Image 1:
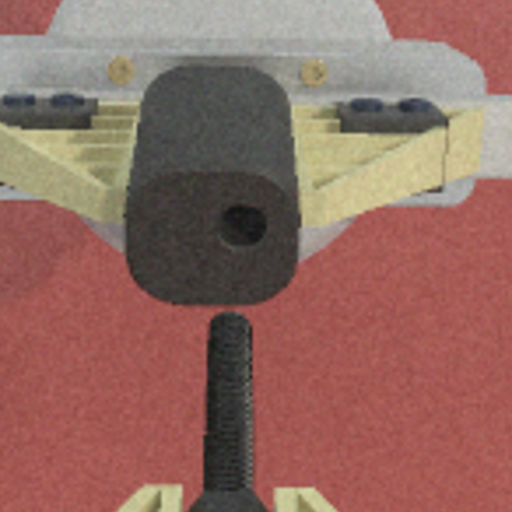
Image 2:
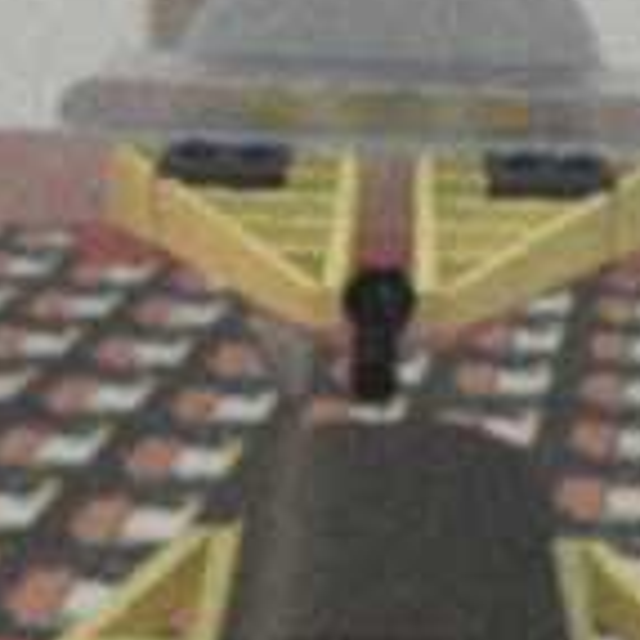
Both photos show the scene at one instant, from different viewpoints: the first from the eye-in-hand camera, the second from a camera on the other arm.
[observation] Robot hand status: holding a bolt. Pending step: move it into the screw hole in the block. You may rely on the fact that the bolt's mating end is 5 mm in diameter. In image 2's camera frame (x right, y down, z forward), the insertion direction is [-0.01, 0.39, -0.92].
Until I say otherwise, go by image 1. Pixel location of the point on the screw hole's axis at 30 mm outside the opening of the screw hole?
(243, 360)
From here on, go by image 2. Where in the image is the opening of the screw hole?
(346, 518)
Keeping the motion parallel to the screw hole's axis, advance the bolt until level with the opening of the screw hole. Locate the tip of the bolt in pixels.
(366, 500)
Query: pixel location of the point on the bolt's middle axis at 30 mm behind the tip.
(379, 302)
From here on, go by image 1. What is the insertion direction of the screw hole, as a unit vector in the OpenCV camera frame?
[0.01, -0.60, 0.80]
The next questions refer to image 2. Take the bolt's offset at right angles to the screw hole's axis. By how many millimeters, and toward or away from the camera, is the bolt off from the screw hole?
2 mm toward the camera.
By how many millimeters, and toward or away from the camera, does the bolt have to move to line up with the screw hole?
2 mm away from the camera.
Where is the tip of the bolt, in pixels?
(373, 381)
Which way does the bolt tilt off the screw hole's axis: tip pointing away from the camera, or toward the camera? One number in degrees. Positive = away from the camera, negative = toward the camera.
-4
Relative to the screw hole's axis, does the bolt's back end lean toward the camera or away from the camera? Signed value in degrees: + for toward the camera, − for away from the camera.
-4
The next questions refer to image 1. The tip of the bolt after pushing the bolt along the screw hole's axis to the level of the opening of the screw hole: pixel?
(230, 217)
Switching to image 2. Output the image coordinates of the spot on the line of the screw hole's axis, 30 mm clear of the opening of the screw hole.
(358, 380)
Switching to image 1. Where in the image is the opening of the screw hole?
(242, 228)
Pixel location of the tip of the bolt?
(230, 327)
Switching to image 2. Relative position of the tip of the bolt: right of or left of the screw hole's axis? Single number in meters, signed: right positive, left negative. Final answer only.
0.001
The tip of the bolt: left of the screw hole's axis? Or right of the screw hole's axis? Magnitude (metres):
Right, 0.001 m
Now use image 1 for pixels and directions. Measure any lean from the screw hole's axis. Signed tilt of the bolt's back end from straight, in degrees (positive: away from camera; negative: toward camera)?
+4°
